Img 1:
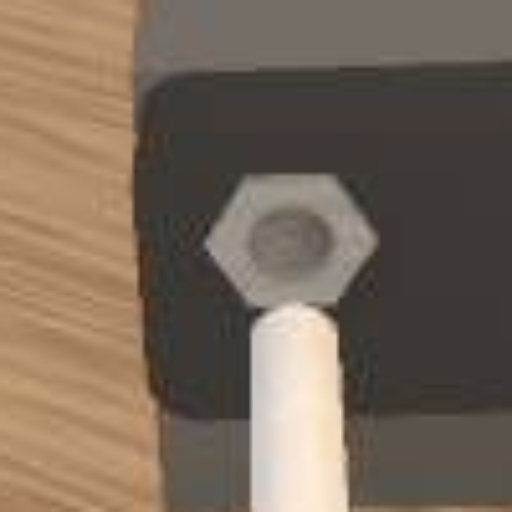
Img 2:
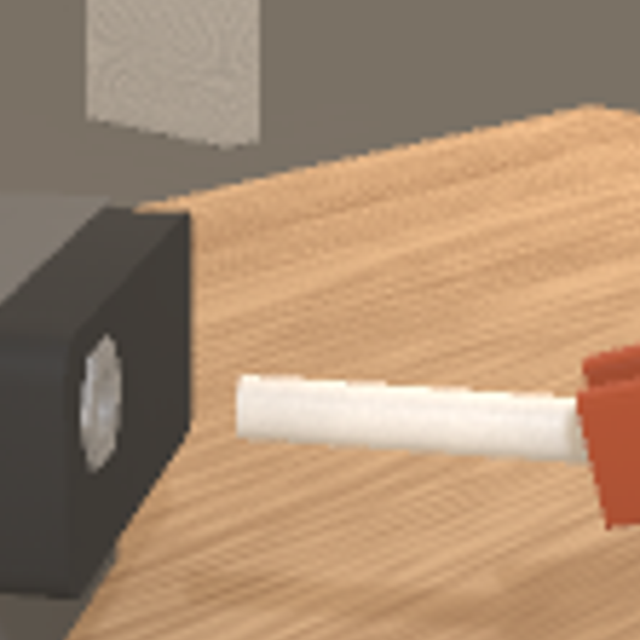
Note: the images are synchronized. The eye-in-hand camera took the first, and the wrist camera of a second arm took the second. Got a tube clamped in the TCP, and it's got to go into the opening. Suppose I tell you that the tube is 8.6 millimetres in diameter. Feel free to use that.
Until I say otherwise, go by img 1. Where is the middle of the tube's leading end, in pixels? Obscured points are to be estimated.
x=294, y=340
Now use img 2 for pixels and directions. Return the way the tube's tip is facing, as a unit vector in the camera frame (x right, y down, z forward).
[-0.98, -0.07, 0.17]
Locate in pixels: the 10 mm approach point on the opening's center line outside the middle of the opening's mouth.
x=177, y=409
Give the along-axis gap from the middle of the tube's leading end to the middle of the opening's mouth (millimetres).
19 mm
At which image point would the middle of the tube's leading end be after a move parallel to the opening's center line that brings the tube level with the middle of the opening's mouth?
x=105, y=397
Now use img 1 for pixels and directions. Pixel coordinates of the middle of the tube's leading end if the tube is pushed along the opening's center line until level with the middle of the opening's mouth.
x=290, y=237
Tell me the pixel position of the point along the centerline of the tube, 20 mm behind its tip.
x=297, y=469
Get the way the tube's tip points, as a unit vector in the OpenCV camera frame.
[0.00, -0.54, 0.84]
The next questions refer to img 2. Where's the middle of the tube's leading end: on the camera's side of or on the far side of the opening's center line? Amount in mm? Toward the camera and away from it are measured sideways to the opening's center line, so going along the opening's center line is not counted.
0 mm
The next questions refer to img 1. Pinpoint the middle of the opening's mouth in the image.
x=290, y=244
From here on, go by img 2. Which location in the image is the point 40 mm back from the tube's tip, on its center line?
x=537, y=427
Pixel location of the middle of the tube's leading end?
x=241, y=407
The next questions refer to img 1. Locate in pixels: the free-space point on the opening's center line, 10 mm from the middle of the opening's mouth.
x=292, y=297
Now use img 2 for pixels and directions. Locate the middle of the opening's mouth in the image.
x=105, y=404
